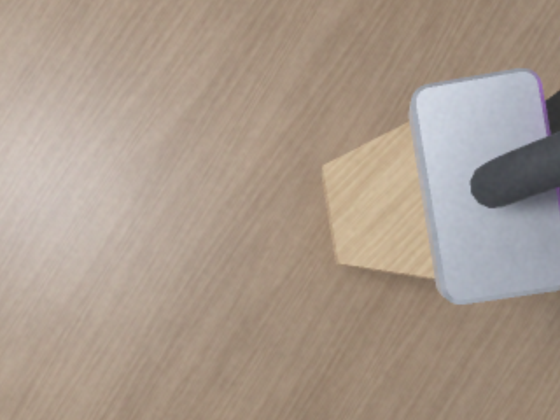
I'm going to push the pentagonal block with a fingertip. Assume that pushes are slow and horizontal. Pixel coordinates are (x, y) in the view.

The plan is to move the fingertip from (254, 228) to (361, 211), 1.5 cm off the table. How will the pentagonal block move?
It slides along with almost no turn.
